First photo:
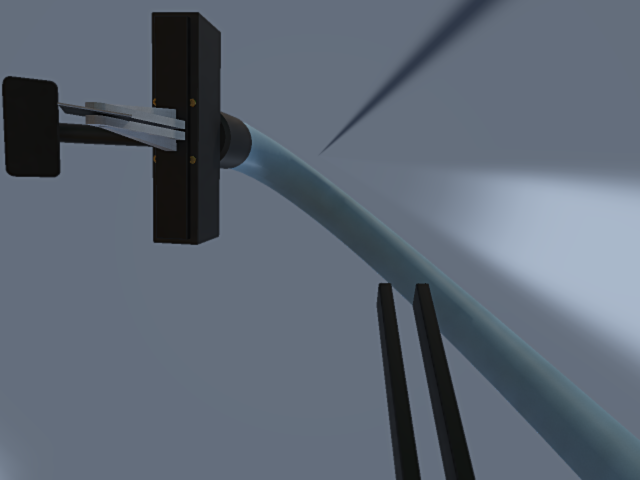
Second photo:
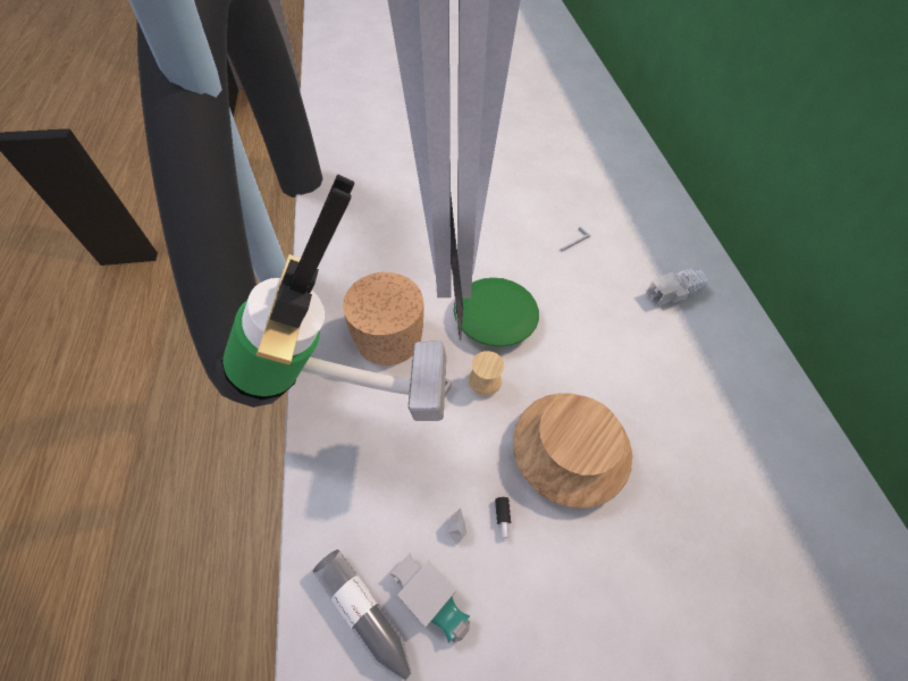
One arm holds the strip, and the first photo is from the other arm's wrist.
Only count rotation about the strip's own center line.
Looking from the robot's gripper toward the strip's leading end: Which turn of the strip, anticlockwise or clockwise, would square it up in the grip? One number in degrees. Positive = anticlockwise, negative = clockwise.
-6
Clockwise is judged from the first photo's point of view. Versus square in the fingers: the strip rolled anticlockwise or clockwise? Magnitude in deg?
6 deg clockwise
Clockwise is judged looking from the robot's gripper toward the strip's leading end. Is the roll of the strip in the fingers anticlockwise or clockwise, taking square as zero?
anticlockwise
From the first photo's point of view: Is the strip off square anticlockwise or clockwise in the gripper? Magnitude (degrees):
6 deg clockwise
